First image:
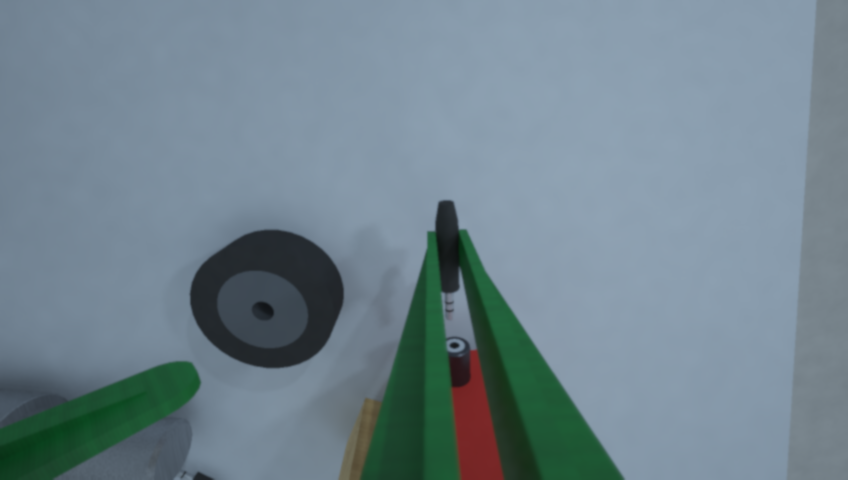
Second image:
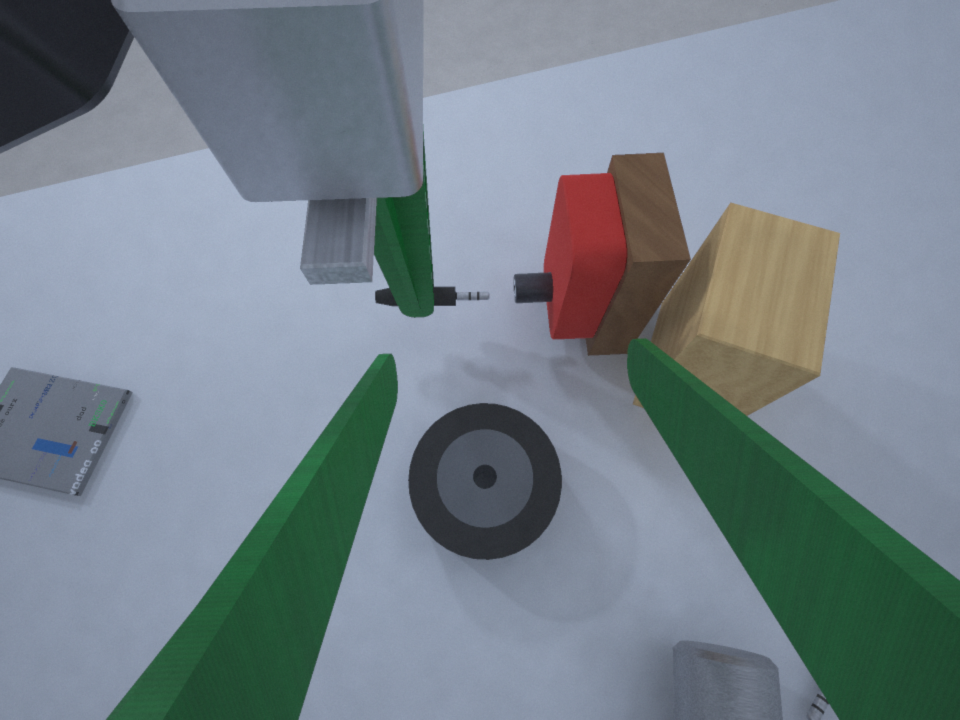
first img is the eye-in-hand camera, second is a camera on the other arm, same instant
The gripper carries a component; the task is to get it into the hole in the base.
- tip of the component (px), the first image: (449, 318)
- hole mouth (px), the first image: (454, 345)
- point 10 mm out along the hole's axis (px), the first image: (453, 323)
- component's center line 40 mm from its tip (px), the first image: (446, 221)
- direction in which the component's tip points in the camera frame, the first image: [0.06, 0.91, 0.41]
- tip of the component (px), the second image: (489, 295)
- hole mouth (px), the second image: (514, 288)
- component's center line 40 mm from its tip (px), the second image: (392, 296)
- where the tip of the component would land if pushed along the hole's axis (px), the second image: (514, 294)
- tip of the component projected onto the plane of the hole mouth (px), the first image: (450, 341)

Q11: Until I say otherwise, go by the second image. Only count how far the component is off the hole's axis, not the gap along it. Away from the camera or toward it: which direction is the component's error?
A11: Away from the camera.

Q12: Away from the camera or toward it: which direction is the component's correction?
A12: Toward the camera.

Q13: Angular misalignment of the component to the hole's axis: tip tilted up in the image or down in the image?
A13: down

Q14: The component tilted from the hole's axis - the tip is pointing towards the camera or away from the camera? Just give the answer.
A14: away

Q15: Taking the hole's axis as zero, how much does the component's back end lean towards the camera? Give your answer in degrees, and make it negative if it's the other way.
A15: 3

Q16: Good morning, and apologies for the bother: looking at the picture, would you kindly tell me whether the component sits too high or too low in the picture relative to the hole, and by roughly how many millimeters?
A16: Too low, by 2.4 mm

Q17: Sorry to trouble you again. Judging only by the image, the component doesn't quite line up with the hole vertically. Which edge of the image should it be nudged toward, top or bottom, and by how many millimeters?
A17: Top, 2.4 mm
